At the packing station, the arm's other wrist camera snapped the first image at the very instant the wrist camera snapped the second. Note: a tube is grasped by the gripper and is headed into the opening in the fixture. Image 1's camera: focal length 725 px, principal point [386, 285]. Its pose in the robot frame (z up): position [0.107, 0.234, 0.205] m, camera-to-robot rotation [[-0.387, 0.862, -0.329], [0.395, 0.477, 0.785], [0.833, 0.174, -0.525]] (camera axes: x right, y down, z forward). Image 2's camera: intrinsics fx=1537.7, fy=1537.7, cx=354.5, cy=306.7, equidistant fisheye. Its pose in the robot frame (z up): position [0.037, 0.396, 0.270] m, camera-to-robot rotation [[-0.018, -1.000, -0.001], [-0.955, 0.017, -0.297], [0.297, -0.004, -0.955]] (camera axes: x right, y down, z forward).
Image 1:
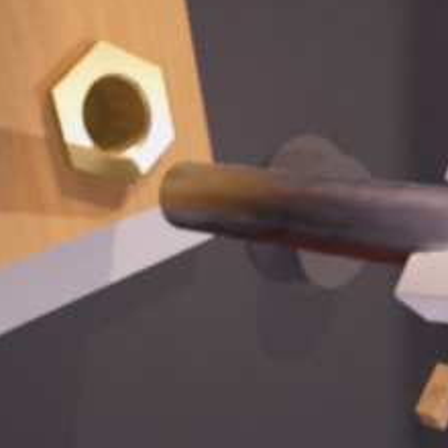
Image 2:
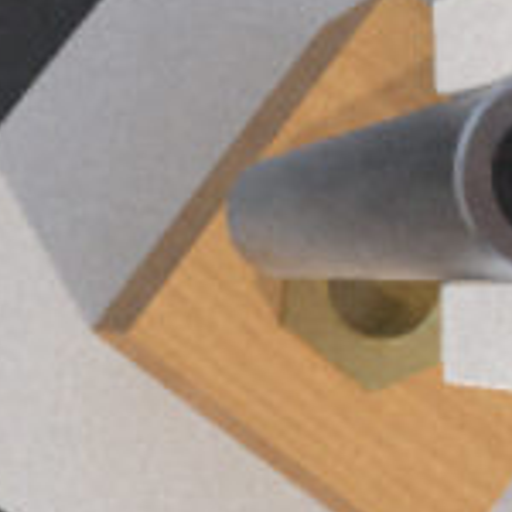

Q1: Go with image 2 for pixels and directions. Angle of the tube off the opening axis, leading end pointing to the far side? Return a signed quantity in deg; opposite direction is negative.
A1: 1
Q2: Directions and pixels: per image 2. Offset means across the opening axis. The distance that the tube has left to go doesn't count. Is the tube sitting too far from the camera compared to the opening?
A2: No
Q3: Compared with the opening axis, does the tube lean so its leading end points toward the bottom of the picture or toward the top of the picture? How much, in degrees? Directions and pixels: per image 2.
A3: up, 1°
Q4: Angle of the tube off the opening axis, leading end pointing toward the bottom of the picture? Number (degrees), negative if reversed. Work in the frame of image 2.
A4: -1
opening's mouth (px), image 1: [118, 115]
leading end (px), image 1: [185, 195]
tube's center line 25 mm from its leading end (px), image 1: [263, 206]
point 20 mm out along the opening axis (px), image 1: [175, 120]
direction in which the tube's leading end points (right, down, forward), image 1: [-0.85, -0.16, 0.51]
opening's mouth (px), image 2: [386, 278]
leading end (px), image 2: [286, 216]
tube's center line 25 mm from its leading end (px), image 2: [336, 208]
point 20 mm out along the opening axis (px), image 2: [433, 275]
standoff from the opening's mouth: 12.7 mm
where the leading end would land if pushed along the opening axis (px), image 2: [264, 221]
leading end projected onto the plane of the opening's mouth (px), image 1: [151, 190]
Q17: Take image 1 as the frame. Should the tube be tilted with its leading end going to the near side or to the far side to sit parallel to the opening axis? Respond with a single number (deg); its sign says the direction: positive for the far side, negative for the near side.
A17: 1
